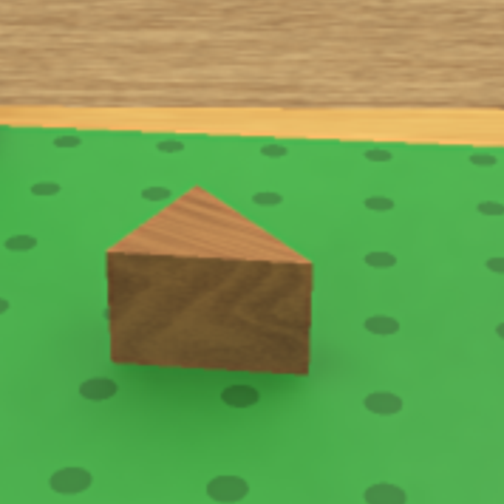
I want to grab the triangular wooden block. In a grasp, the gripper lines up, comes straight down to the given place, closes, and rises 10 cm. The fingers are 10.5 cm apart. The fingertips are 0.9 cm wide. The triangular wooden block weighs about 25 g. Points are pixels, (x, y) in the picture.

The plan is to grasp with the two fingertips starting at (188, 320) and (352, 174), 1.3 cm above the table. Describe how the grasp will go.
A finger hits the triangular wooden block on the way in.
